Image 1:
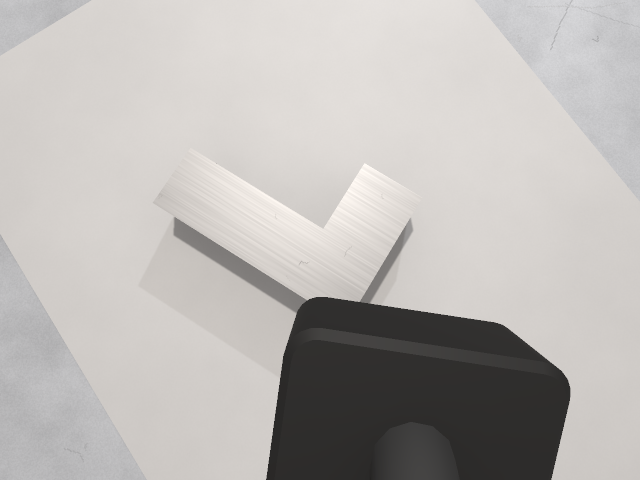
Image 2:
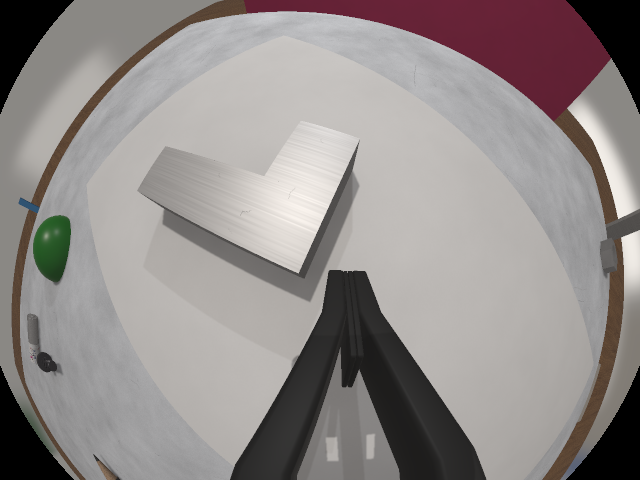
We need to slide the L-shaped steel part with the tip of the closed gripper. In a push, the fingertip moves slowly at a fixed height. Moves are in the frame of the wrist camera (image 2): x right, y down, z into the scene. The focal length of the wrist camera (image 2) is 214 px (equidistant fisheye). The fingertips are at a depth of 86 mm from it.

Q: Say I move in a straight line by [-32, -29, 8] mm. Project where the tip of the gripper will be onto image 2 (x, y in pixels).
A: [270, 221]

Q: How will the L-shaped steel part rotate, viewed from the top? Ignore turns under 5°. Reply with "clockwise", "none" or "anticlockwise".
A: none

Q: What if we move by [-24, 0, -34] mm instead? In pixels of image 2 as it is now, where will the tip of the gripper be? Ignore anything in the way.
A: [268, 320]

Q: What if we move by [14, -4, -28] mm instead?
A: [404, 298]
